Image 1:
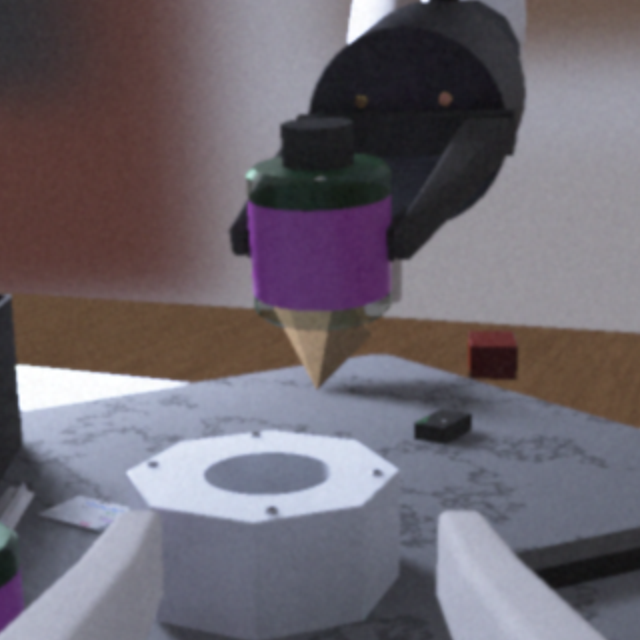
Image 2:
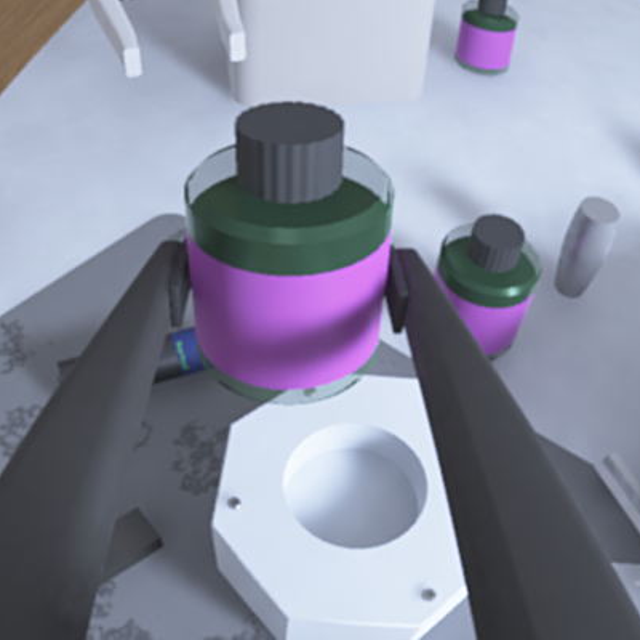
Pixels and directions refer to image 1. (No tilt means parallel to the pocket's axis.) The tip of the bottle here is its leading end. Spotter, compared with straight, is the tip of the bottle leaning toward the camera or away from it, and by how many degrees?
Away from the camera, 9°

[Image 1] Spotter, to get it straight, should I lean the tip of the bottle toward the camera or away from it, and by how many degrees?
Toward the camera, 9°

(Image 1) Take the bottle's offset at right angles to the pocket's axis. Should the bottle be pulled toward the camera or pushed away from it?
pushed

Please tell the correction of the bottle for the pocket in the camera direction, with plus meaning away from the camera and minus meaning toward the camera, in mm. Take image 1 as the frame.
+14 mm

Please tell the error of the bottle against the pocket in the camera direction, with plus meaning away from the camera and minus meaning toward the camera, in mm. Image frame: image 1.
-14 mm

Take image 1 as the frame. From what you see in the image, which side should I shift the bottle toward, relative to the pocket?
The left

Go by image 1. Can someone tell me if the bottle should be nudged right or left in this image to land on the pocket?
It should be nudged left.

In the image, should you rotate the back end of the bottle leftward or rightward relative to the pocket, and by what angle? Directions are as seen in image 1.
Rightward, 2°

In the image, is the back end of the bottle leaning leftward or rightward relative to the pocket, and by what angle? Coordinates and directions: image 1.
Leftward, 2°

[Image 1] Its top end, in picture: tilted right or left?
left
